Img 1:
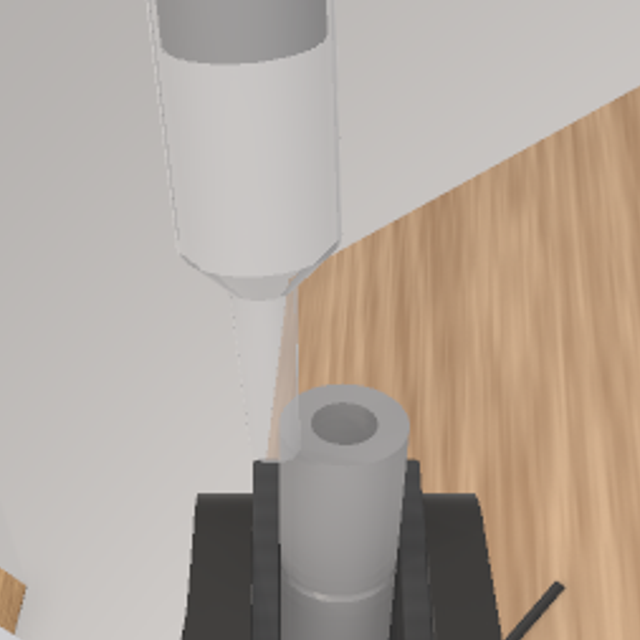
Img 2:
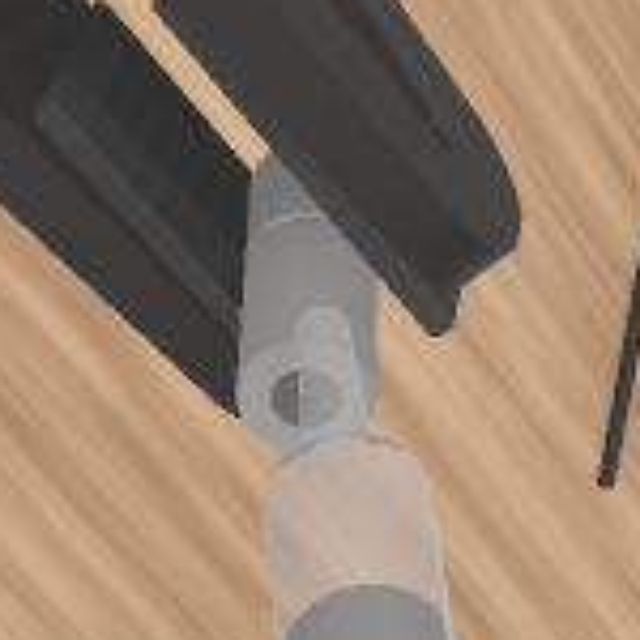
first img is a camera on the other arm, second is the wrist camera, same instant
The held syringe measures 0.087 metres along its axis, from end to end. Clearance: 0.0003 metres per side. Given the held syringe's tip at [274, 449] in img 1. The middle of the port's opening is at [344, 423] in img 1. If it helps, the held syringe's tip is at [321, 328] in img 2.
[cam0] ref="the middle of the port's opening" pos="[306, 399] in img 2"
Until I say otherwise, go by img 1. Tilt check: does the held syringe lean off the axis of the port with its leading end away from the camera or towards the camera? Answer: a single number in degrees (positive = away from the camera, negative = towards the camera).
-6.2

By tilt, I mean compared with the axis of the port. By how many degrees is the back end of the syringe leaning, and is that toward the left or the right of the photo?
3.5°, toward the left.

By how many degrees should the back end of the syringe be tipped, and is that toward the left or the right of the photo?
3.5°, toward the right.

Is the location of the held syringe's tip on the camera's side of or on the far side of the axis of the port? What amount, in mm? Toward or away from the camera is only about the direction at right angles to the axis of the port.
4.2 mm to the camera's side

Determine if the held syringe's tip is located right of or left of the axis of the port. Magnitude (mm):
5.0 mm left

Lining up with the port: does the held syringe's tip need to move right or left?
Right
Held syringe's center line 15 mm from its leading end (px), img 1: [259, 246]
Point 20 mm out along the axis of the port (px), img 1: [356, 163]
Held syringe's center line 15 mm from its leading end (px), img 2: [344, 492]
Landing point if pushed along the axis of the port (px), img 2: [321, 319]
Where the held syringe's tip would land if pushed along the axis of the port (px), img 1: [274, 459]

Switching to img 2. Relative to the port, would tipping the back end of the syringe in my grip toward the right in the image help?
No

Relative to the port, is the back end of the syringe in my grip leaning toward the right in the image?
Yes
